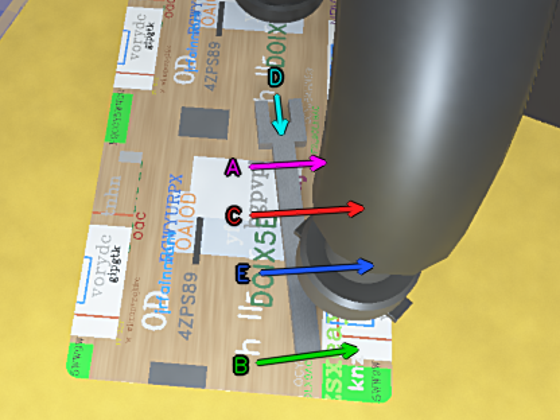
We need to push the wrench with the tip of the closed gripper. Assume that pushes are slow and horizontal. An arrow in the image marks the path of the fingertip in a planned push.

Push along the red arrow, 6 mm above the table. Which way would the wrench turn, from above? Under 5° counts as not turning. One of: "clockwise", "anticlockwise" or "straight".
anticlockwise
